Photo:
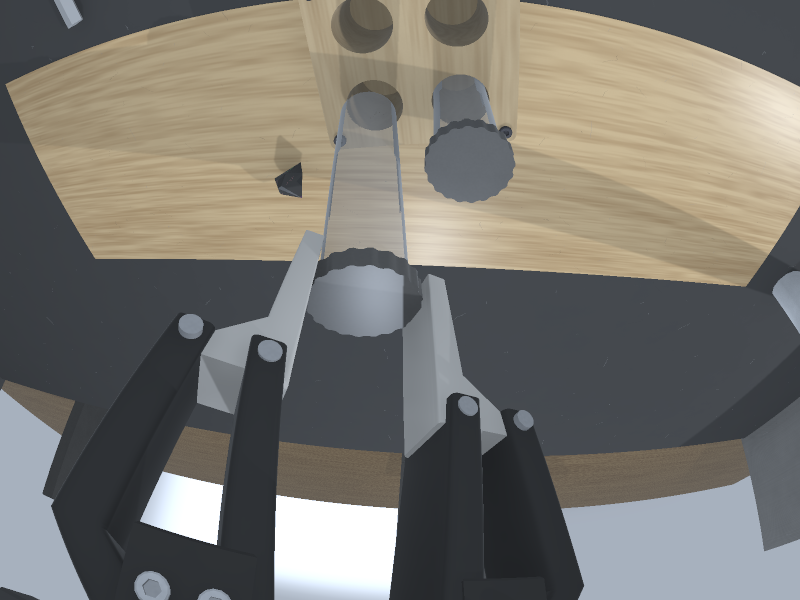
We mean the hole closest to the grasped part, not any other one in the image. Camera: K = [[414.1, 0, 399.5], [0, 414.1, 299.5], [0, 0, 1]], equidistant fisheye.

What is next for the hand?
Swing the grasped part's tail end 6.6 degrees to the left, pivoting on its leading end. Shift the grasped part 1.4 mm to the right and 2.1 mm toward the viewer. Then guide it straight in.
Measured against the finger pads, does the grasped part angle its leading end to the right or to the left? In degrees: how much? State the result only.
6.7 degrees left
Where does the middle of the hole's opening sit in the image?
[374, 105]
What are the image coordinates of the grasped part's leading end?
[368, 115]
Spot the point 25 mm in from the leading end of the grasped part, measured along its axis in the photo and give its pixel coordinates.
[367, 142]
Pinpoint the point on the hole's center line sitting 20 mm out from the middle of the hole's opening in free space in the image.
[369, 124]
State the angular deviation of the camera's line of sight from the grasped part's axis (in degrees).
26.9
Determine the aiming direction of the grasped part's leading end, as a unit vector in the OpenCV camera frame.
[-0.04, -0.79, 0.61]
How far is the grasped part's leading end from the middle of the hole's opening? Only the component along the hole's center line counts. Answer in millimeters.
7.6 mm
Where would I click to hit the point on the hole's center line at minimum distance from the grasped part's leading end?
[372, 112]
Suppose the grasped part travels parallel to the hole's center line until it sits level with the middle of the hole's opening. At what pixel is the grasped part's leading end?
[370, 108]
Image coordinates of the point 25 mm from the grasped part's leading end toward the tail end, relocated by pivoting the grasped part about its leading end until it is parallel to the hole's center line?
[360, 140]
